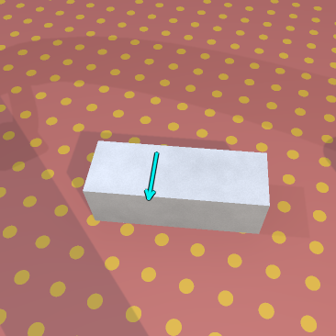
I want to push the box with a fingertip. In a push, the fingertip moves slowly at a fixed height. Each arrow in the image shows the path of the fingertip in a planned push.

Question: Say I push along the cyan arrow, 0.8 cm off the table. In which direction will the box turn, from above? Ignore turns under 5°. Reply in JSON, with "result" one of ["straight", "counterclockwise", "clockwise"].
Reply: {"result": "counterclockwise"}
